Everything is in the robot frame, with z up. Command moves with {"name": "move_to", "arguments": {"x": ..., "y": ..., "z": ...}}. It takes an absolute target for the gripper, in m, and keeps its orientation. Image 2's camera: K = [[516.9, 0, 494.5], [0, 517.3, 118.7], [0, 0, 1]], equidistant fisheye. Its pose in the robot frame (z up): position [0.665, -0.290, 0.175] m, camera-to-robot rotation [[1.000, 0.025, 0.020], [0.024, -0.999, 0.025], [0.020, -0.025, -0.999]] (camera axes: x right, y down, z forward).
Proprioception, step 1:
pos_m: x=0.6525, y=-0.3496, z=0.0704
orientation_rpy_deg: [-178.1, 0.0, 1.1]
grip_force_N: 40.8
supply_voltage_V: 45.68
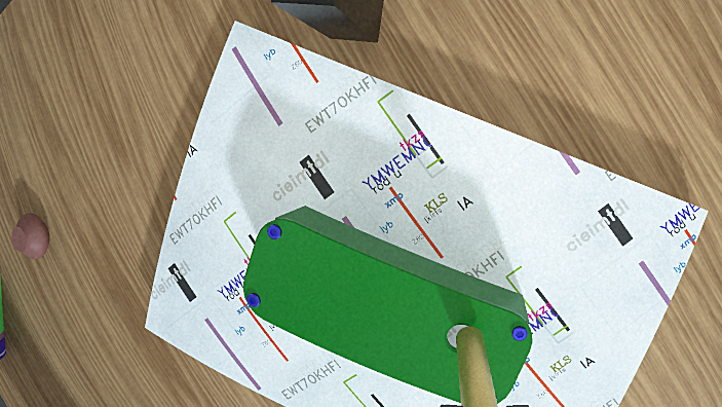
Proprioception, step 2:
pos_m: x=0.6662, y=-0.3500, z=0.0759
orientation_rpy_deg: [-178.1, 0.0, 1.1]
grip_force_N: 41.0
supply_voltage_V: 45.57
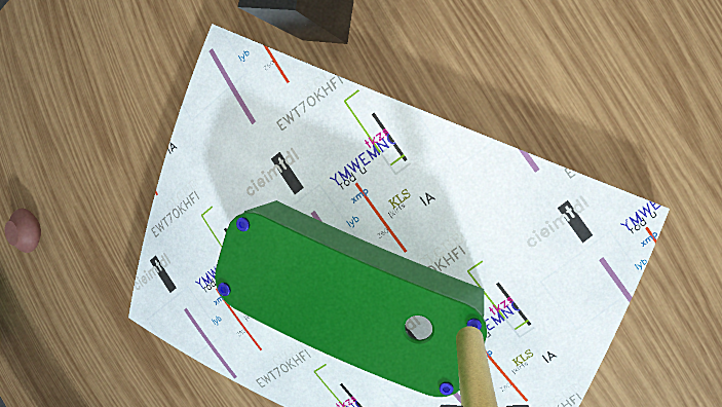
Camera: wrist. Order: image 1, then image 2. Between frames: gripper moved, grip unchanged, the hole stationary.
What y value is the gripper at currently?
-0.3500 m

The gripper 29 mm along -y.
{"name": "move_to", "arguments": {"x": 0.6662, "y": -0.3790, "z": 0.0759}}

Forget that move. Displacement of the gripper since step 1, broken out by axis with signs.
x=0.0137, y=-0.0004, z=0.0055
